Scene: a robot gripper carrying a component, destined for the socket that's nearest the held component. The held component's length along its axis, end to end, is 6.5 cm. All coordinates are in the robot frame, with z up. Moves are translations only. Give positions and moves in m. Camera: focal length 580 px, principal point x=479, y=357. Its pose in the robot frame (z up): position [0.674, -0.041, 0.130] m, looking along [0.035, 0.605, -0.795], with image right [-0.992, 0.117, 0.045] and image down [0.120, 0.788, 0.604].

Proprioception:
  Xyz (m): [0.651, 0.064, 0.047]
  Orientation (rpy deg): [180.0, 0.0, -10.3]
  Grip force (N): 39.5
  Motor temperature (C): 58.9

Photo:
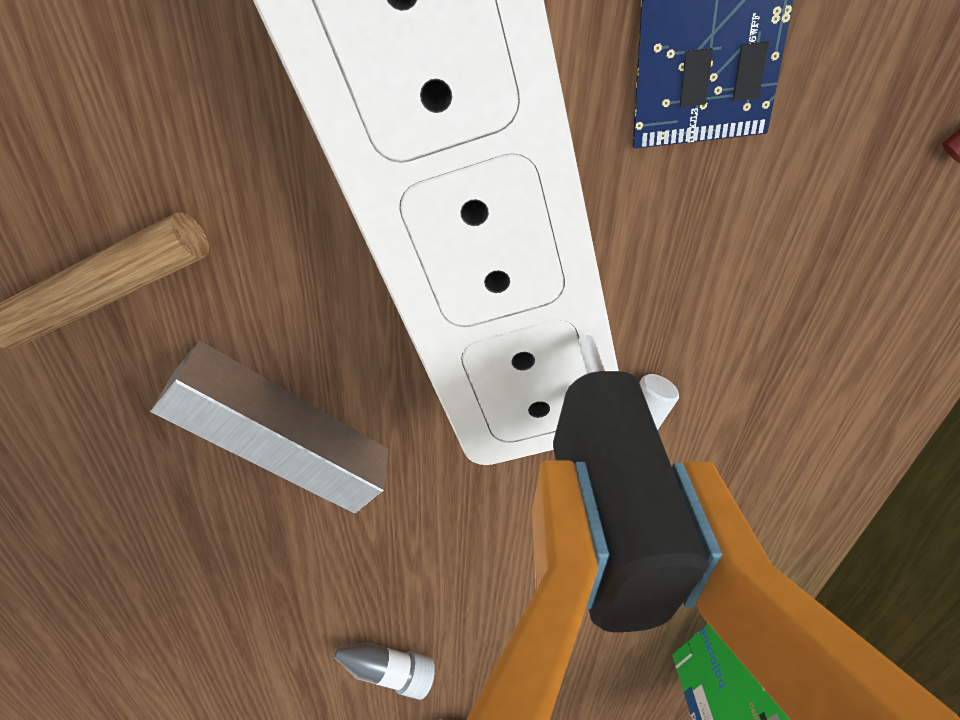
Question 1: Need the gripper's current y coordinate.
0.064 m
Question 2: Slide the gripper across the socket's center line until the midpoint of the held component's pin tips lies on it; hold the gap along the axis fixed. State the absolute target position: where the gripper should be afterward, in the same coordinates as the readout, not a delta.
[0.664, 0.071, 0.047]
